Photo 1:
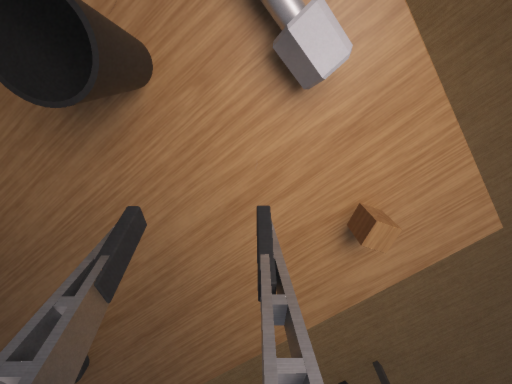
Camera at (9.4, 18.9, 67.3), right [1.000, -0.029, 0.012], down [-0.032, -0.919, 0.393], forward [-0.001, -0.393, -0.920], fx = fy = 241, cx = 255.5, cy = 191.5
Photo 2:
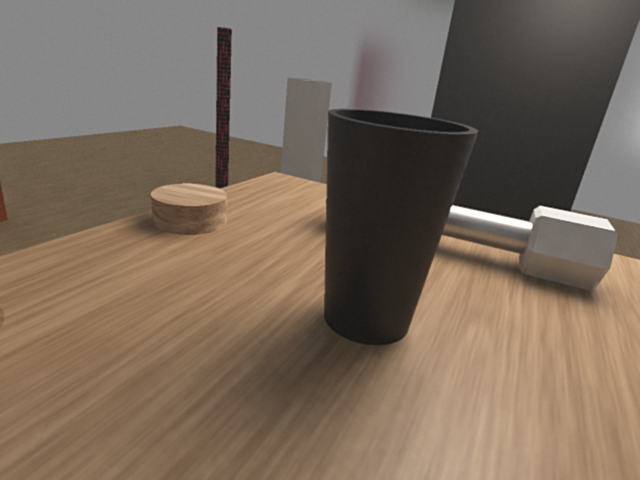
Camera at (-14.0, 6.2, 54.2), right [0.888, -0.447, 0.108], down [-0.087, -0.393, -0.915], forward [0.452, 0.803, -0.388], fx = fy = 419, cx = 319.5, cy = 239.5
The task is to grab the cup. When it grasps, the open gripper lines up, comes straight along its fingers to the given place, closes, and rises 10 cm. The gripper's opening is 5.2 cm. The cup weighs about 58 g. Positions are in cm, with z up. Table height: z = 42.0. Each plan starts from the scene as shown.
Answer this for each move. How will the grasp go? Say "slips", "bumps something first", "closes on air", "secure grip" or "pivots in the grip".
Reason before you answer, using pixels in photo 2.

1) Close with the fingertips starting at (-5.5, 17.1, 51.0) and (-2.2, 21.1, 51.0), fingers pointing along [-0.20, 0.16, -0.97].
Open fingertips: (391, 176) and (399, 150)
Their height above the table: 9.0 cm
Way in: clear.
The fingers overlap it by 1.4 cm from their tips.
Width at the pads: 0.5 cm
Once gripped, the pads press on it about 5° from head-on.
Weight: about 58 g
Center of mass: (381, 231)
The pads can hold that.
Answer: secure grip

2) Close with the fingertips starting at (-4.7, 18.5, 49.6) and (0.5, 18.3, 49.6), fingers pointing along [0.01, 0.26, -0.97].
Open fingertips: (379, 203) and (481, 199)
Their height above the table: 7.6 cm
Way in: clear.
The fingers overlap it by 2.5 cm from their tips.
They meet a corner or a slope.
That's too steep for friction to hold.
Answer: slips
